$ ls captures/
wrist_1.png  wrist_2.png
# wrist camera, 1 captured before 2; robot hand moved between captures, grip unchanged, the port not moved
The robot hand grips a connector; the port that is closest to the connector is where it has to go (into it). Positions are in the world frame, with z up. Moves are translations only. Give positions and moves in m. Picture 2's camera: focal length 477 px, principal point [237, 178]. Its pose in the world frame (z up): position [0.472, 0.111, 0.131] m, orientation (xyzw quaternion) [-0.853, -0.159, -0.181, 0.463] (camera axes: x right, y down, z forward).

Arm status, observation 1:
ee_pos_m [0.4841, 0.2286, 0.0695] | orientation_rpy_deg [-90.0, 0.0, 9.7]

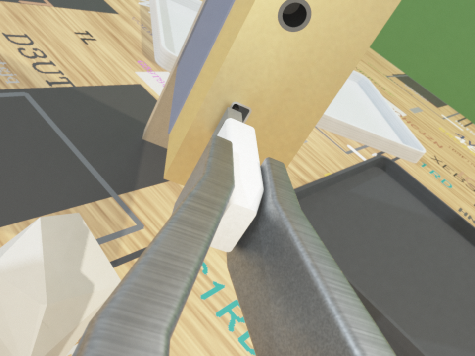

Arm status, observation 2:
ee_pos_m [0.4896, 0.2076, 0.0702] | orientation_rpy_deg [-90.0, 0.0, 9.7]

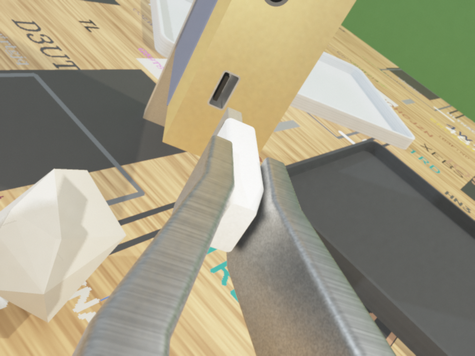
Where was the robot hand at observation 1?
[0.4841, 0.2286, 0.0695]
